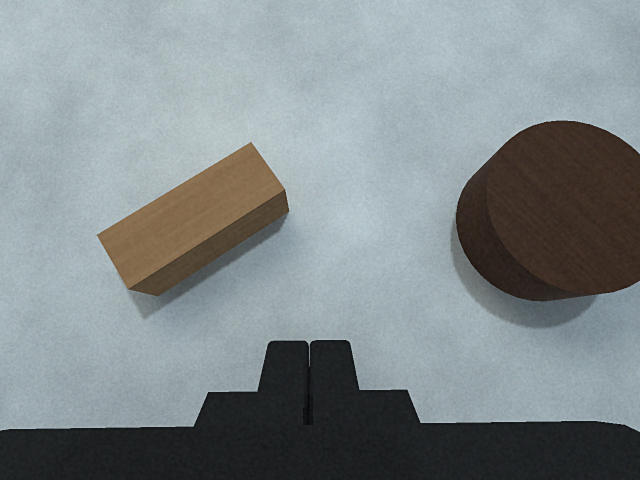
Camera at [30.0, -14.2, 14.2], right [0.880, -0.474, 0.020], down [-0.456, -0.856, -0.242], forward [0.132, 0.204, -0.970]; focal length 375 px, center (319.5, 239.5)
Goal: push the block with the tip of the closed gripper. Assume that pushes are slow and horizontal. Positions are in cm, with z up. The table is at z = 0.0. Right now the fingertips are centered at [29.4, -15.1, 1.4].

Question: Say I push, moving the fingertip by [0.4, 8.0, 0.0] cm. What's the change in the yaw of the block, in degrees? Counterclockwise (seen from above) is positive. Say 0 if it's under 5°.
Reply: 56

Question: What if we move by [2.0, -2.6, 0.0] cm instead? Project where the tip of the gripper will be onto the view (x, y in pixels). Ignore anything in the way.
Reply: [404, 408]

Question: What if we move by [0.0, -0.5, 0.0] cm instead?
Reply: [316, 378]
